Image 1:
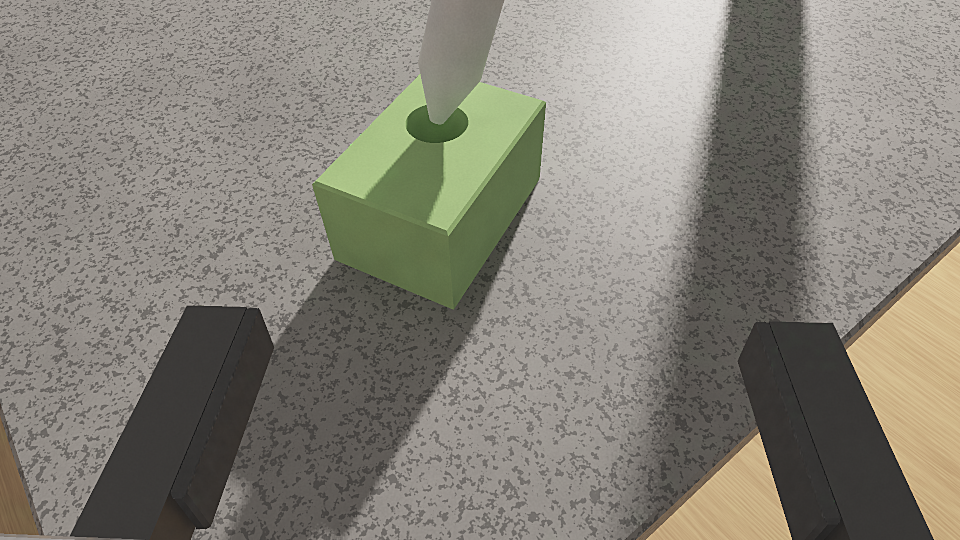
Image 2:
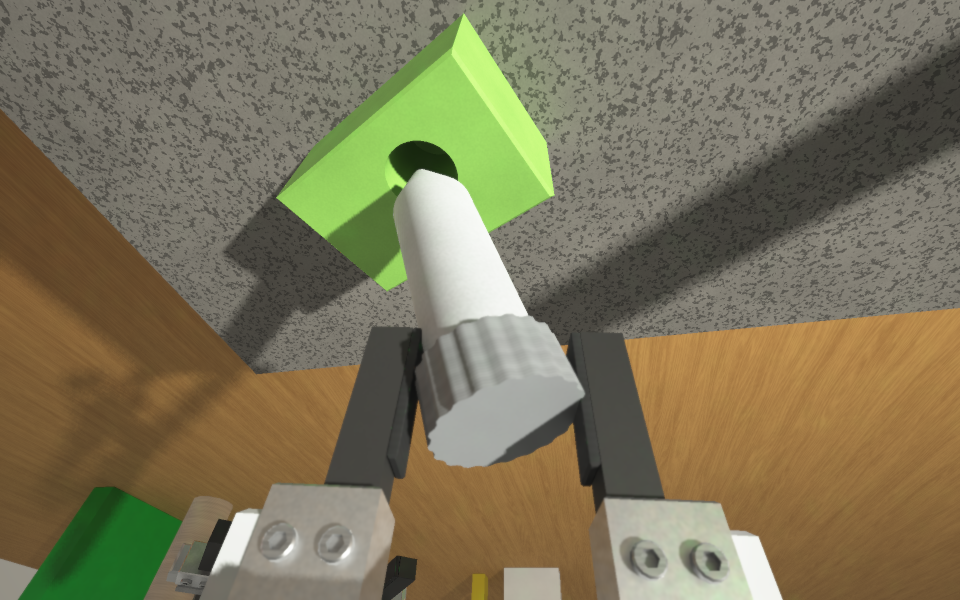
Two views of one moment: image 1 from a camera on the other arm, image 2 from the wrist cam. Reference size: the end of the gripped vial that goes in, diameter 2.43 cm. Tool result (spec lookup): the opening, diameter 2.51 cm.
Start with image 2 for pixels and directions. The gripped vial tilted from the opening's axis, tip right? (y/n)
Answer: no

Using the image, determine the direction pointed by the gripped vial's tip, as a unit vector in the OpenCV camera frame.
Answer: [-0.26, -0.68, 0.69]

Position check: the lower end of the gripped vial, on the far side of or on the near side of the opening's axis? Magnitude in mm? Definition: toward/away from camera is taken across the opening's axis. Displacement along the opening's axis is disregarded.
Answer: 0 mm

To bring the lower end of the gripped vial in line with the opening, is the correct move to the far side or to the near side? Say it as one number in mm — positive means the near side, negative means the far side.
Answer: 0

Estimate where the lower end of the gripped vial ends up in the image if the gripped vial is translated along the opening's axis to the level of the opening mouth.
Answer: (421, 176)

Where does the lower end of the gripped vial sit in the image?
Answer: (421, 177)

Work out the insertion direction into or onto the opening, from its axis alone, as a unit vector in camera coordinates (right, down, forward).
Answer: [0.05, -0.70, 0.71]

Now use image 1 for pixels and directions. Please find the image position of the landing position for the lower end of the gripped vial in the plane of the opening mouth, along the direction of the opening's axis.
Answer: (437, 122)

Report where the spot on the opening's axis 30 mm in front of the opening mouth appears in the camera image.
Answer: (431, 54)

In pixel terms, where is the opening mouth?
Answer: (436, 122)

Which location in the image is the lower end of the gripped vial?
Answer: (436, 120)

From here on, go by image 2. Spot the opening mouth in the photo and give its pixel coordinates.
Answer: (421, 176)

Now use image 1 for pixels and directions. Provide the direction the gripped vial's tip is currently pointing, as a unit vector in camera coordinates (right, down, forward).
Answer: [-0.27, 0.71, 0.66]

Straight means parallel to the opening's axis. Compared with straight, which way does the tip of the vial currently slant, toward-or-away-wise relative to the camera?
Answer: Toward the camera
